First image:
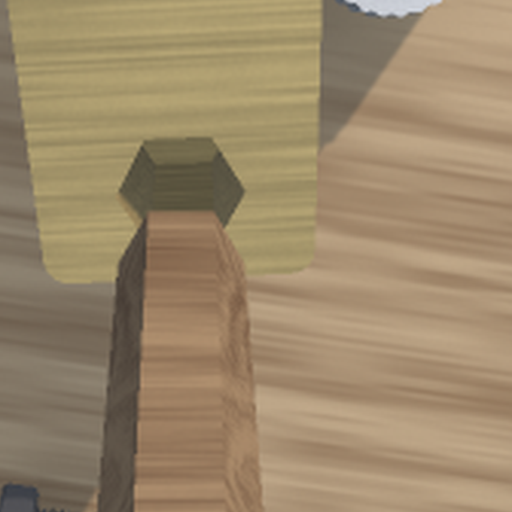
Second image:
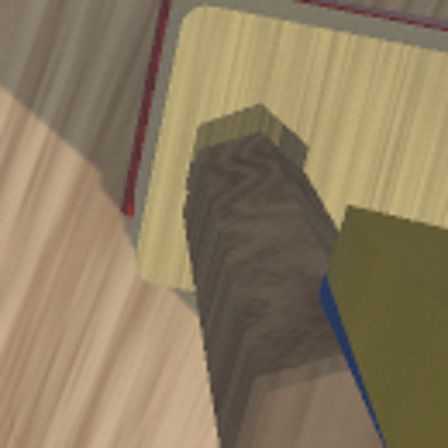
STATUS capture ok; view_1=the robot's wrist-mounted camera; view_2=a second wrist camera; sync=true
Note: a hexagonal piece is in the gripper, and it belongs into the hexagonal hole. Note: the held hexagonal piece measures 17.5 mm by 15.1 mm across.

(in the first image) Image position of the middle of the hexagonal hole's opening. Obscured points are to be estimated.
(180, 194)
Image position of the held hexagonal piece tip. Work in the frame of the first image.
(181, 260)
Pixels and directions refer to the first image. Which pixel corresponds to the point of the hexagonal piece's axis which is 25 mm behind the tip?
(180, 357)
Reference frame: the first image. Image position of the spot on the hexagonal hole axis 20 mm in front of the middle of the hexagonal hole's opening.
(180, 259)
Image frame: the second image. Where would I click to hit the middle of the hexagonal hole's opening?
(246, 167)
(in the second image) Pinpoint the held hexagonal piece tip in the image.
(243, 192)
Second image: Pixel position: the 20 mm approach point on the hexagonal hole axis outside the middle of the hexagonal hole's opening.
(258, 199)
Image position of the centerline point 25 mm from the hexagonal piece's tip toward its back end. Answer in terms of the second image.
(260, 240)
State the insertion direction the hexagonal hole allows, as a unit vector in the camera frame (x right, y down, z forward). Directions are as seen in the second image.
[0.00, -0.35, 0.94]
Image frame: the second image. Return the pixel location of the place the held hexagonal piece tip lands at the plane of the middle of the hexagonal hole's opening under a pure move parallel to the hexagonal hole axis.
(234, 165)
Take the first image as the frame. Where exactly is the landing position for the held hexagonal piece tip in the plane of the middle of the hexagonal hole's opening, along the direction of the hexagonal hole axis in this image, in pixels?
(181, 205)
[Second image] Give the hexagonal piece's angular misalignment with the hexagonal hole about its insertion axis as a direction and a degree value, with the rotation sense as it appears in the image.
clockwise 3 deg
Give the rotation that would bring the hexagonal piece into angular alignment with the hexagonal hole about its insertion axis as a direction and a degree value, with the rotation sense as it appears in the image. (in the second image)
anticlockwise 3 deg
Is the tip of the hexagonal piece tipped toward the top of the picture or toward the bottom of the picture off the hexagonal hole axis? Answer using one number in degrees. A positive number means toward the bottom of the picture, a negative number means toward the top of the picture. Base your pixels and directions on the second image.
0
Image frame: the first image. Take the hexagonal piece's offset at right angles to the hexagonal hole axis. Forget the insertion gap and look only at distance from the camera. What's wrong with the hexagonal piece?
Too far from the camera.
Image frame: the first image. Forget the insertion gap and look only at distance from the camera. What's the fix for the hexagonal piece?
Move it toward the camera.
